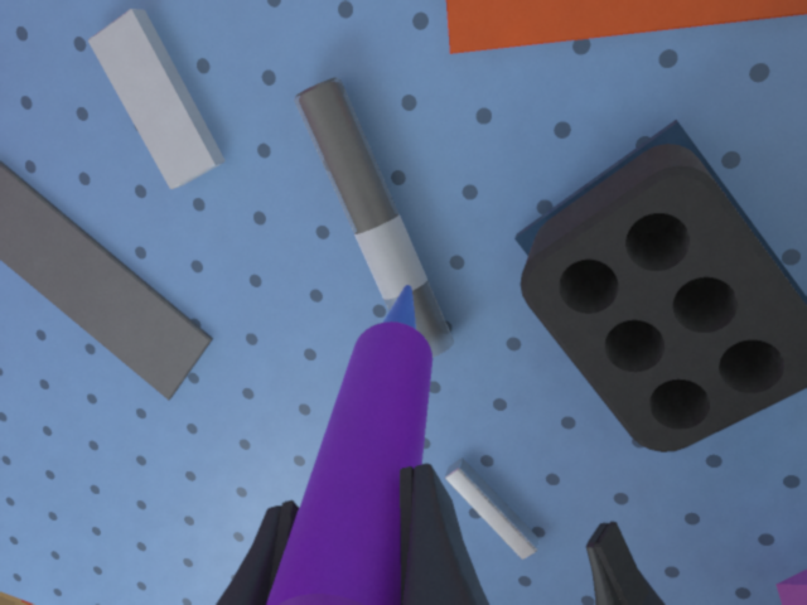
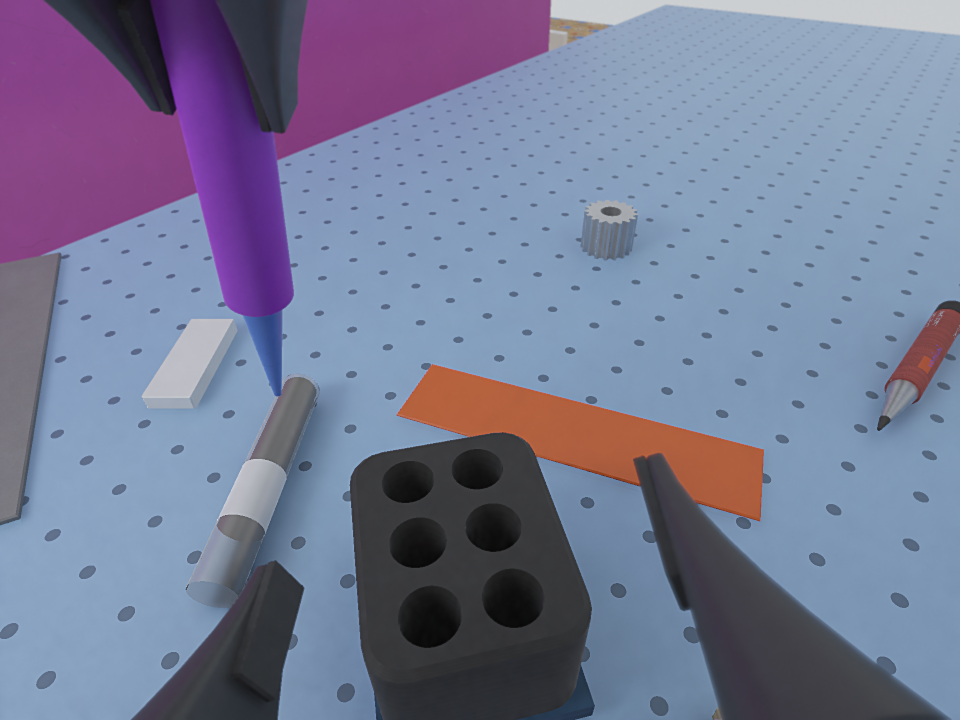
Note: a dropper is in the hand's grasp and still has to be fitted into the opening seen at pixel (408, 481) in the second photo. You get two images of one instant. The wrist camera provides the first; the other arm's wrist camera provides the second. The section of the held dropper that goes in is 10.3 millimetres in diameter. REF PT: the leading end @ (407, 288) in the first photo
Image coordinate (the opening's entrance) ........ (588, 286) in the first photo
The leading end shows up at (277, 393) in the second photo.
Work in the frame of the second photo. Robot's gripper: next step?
Swing the dropper's back end 5 degrees left and 9 degrees to the far side, pivoting on its leading end. Move the dropper 28.0 mm right and 31.0 mm to the near side. Then guide it straight in.
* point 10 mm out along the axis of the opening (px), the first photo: (587, 300)
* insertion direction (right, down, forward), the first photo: [0.28, -0.34, 0.90]
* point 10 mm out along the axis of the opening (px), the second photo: (404, 456)
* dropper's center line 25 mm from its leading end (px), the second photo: (265, 329)
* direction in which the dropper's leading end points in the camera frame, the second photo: [-0.13, 0.68, 0.72]
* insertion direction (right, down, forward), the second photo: [0.01, 0.76, 0.65]
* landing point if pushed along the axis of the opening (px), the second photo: (288, 428)
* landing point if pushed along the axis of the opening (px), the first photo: (421, 271)
